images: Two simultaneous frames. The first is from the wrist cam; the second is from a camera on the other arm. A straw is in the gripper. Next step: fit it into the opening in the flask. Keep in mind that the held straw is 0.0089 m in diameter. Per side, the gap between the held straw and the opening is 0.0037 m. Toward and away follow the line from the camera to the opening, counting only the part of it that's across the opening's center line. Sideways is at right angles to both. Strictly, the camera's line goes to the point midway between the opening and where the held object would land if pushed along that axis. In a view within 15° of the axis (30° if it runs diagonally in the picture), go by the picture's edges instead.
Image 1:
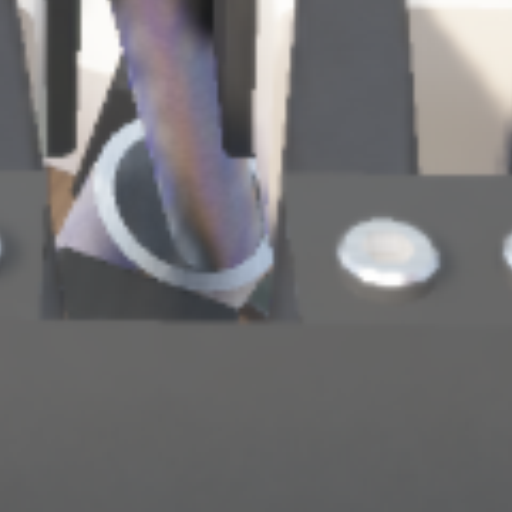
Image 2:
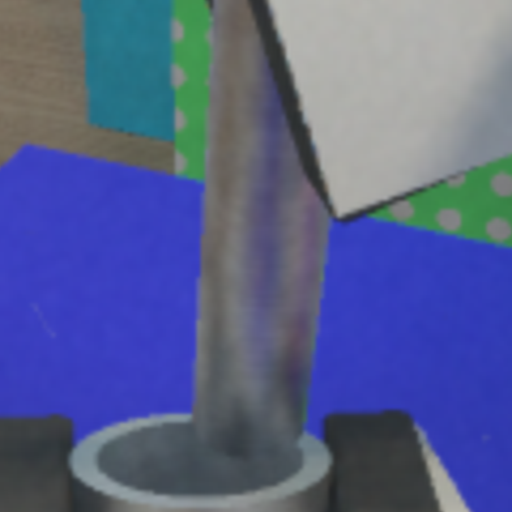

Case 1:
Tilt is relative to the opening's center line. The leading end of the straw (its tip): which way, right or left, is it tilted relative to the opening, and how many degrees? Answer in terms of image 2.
Left, 3°
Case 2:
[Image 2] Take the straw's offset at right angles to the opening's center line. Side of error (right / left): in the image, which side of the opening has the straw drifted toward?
Right
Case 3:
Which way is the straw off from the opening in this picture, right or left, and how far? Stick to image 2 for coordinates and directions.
Right, 3.9 mm
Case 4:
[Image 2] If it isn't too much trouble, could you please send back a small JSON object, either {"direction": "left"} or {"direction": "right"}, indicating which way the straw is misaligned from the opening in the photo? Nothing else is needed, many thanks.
{"direction": "right"}
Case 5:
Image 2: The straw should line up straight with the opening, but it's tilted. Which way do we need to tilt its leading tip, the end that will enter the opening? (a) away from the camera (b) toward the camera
b
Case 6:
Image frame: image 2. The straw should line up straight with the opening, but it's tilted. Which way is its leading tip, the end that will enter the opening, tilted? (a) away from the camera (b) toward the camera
a
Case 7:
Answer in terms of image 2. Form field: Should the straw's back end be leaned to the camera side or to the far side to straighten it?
The back end should be leaned 27° to the far side.
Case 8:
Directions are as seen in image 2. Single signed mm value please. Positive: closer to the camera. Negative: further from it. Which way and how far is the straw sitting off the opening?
-3.1
